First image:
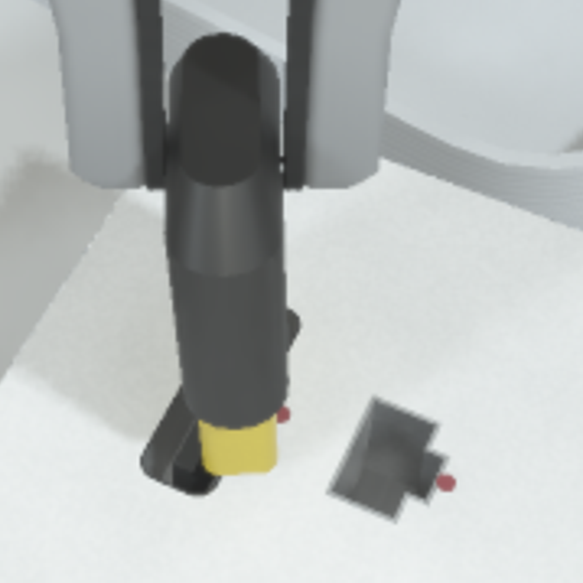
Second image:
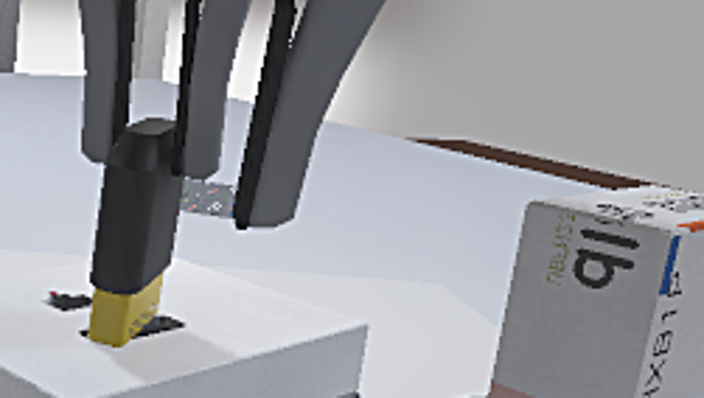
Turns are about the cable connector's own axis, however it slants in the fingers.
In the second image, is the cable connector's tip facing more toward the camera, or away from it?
away
